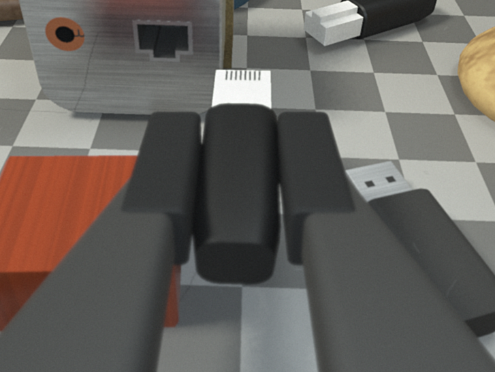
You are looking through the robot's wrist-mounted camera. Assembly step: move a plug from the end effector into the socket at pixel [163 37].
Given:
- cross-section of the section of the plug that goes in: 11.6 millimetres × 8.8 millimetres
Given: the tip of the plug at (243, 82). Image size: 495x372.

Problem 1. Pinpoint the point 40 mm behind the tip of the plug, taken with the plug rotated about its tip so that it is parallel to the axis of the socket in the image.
(240, 223)

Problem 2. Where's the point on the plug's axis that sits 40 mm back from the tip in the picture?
(236, 222)

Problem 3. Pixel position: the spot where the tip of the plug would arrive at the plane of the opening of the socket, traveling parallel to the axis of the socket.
(244, 43)

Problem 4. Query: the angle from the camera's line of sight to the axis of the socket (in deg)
31.7°

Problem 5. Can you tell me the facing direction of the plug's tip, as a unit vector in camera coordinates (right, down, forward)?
[0.03, -0.64, 0.76]

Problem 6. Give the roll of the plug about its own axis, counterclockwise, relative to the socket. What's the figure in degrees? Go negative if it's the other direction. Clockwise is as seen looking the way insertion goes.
1.8

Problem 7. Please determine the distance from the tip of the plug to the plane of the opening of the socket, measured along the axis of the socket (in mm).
16.3 mm

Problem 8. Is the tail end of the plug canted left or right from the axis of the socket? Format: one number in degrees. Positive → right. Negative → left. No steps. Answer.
-0.9

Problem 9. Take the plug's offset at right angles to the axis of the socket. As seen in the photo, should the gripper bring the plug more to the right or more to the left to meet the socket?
It should bring it more to the left.
